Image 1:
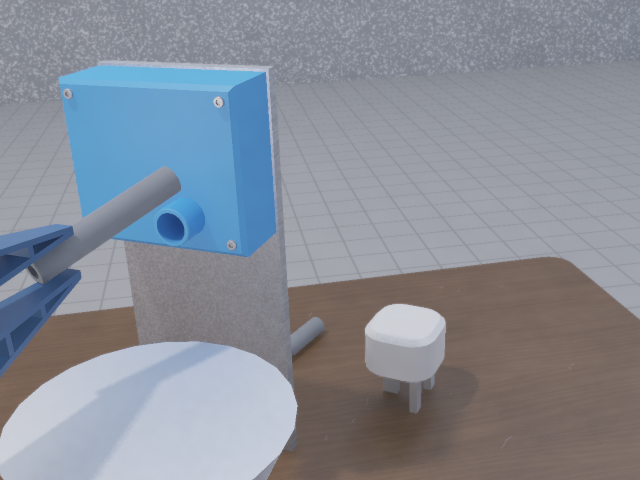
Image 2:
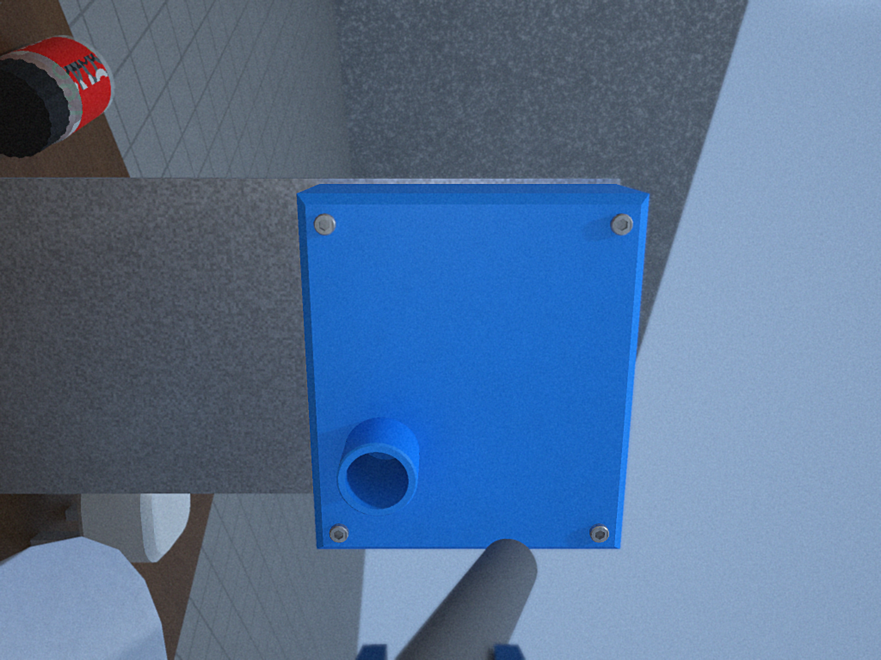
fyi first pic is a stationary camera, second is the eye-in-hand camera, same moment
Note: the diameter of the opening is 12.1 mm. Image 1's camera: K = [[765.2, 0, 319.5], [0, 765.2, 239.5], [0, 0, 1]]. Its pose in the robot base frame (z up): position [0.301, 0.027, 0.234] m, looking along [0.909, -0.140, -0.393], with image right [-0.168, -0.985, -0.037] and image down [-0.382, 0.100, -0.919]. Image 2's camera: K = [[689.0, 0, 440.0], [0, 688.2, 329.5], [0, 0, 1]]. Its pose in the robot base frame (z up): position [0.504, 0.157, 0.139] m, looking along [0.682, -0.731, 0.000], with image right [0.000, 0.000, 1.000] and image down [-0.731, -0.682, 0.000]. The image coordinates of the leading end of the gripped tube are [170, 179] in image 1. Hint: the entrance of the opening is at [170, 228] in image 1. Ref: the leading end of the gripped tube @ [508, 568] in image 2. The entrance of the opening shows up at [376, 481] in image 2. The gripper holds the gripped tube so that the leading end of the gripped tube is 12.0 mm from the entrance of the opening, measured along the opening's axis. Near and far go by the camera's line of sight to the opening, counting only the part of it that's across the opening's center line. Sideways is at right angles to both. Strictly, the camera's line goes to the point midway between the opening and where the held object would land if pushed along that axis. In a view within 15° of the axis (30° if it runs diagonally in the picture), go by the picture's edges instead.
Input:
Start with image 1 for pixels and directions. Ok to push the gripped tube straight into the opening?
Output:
No. Tilt the gripped tube's tail end 25.0° towards the camera, pivoting on its leading end. Move the gripped tube 15 mm down in the image and 22 mm away from the camera. Then push it straight in.
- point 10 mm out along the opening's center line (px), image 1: [156, 238]
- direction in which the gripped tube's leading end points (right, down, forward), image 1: [0.64, -0.54, 0.55]
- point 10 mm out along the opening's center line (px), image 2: [371, 508]
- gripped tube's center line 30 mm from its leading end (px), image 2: [473, 625]
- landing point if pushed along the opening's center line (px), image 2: [502, 530]
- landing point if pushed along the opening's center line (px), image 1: [188, 168]
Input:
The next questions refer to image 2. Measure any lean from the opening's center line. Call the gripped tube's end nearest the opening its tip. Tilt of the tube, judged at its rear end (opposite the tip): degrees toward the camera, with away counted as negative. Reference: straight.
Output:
20.5°
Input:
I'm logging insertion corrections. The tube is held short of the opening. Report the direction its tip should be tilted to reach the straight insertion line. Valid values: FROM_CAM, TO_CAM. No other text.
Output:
TO_CAM
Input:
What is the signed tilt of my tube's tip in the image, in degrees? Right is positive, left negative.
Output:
14.7°
